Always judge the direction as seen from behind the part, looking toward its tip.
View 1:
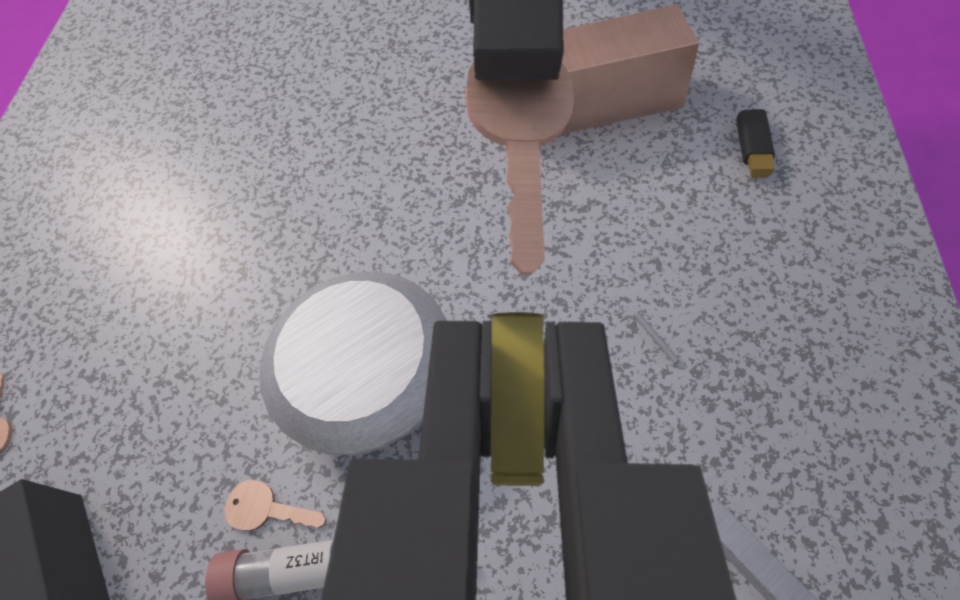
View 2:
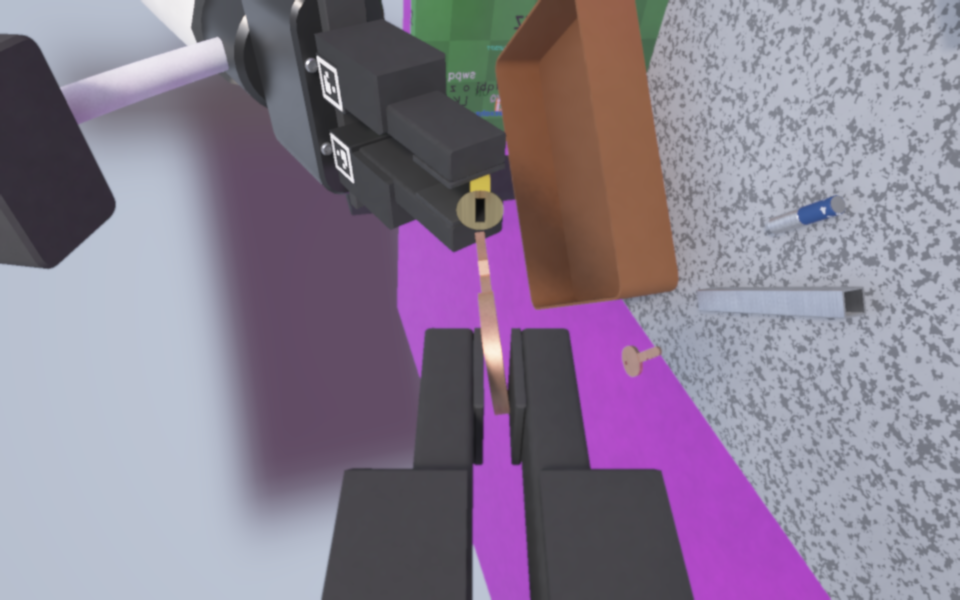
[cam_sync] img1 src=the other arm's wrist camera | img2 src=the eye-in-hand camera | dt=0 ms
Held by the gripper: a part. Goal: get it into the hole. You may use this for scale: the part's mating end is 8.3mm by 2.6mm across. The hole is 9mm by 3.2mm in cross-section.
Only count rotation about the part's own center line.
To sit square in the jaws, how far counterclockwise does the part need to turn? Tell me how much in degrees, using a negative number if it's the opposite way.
-8

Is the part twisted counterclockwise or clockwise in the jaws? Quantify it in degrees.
Counterclockwise, 8 degrees
